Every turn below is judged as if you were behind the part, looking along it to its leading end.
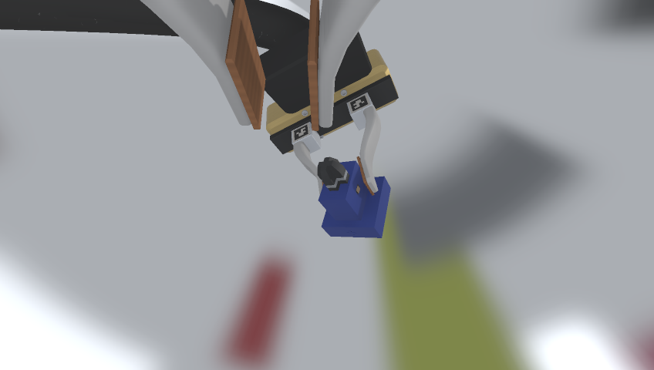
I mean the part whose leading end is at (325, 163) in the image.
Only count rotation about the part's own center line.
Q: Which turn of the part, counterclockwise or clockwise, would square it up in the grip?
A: clockwise

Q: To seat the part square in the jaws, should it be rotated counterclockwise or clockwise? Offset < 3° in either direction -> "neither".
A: clockwise

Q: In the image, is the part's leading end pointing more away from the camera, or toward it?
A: toward
